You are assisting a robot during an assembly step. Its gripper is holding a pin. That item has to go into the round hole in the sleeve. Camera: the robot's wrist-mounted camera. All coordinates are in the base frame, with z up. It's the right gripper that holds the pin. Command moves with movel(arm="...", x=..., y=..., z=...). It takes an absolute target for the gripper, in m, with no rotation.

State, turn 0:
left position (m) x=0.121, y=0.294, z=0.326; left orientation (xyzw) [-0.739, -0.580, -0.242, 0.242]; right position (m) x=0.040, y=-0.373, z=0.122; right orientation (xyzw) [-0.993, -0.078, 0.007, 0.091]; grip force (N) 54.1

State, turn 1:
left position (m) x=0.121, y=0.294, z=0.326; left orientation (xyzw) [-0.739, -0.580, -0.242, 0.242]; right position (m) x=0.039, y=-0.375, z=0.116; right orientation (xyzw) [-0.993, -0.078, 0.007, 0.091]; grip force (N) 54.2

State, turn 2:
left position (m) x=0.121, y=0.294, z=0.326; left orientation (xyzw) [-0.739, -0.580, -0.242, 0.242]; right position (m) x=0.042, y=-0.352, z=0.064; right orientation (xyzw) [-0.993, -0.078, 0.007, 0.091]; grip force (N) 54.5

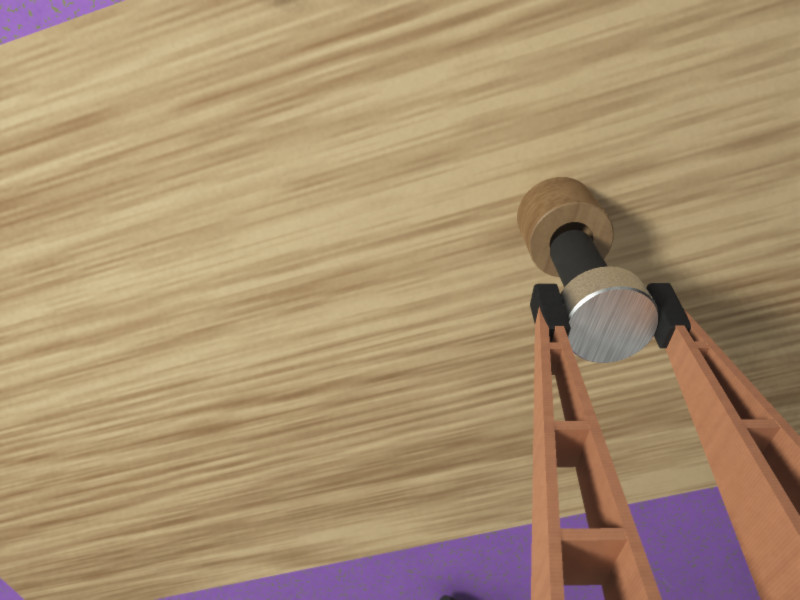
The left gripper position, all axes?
x=0.121, y=0.294, z=0.326
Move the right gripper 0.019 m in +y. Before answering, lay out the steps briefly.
Now at x=0.042, y=-0.352, z=0.064
Move by x=0.000, y=0.019, z=0.000
x: 0.042 + 0.000 = 0.042
y: -0.352 + 0.019 = -0.333
z: 0.064 + 0.000 = 0.064
Answer: movel(arm="right", x=0.042, y=-0.333, z=0.064)
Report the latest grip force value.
54.5 N
